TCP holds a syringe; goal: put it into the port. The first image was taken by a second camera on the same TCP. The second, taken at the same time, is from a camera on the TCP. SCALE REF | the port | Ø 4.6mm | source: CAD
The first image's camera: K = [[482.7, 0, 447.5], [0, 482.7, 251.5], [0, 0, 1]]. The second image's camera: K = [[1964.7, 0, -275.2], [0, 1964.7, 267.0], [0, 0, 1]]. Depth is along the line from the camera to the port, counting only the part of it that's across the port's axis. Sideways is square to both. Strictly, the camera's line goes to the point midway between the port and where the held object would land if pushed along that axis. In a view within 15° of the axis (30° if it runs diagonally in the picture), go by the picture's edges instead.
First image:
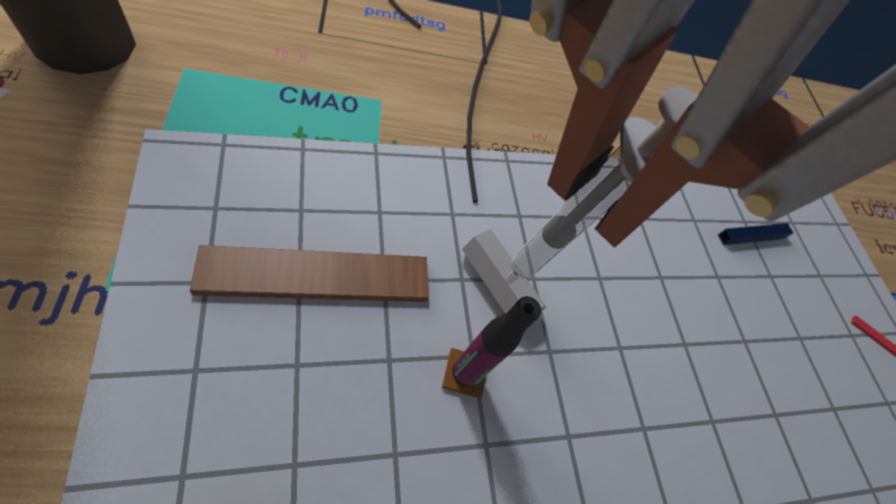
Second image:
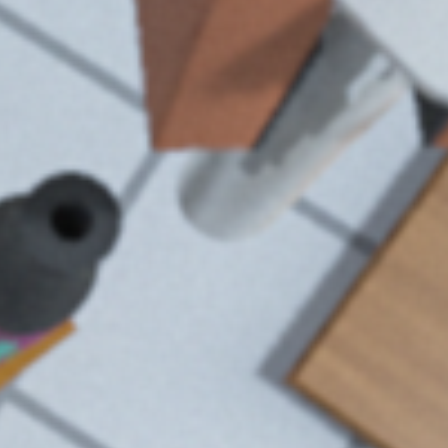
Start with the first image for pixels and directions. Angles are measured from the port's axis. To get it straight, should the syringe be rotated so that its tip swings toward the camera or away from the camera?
Toward the camera
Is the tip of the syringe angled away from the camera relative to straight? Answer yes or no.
yes
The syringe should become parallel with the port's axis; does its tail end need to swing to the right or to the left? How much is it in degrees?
4° left
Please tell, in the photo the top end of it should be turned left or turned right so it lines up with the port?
left
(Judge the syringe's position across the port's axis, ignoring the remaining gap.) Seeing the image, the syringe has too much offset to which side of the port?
The left
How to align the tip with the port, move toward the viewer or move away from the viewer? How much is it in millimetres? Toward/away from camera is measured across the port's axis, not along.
2.1 mm toward
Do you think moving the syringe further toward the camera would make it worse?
No
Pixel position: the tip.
[508, 280]
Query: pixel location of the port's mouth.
[528, 308]
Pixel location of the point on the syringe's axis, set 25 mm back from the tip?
[534, 255]
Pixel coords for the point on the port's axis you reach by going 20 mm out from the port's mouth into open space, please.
[549, 287]
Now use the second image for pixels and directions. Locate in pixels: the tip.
[207, 217]
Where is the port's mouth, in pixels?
[71, 221]
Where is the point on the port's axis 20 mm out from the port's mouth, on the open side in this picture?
[105, 188]
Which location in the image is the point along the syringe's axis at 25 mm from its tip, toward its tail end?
[247, 168]
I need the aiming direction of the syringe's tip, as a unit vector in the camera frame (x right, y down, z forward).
[0.10, 0.15, 0.98]
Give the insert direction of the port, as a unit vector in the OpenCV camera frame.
[0.02, 0.13, 0.99]
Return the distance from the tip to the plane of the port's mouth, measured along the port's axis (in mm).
2.3
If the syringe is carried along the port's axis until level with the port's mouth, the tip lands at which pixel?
[202, 221]
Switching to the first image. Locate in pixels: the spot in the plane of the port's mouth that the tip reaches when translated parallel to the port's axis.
[506, 283]
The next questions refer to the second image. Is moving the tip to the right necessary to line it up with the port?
no
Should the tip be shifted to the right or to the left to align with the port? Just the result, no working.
left
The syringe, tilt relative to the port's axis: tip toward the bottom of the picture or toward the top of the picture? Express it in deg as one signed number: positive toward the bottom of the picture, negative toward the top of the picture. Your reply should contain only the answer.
1
